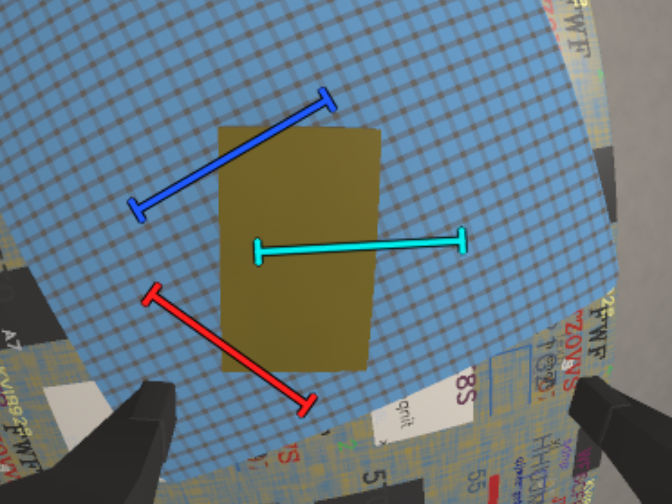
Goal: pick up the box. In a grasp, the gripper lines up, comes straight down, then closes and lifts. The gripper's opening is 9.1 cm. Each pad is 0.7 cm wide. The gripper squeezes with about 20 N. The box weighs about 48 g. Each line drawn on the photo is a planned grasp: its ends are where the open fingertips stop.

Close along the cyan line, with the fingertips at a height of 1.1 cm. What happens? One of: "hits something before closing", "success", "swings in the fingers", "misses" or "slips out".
hits something before closing
